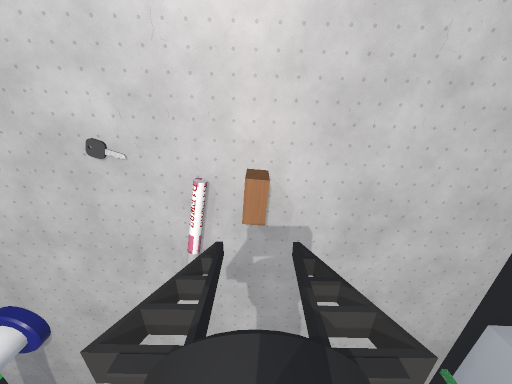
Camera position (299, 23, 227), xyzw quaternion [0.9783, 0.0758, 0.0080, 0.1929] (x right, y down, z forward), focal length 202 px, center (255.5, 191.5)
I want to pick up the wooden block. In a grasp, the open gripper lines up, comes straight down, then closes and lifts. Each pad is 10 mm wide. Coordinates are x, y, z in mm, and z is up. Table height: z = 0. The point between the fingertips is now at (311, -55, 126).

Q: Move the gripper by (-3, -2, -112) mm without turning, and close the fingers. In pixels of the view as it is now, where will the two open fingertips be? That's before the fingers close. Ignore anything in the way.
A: (237, 185) and (274, 185)

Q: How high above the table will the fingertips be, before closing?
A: 14 mm

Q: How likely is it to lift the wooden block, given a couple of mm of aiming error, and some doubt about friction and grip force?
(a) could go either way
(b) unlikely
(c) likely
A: c

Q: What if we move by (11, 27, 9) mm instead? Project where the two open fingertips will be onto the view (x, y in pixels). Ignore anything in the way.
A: (245, 220) and (326, 220)

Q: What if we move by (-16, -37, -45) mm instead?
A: (210, 247) and (257, 247)
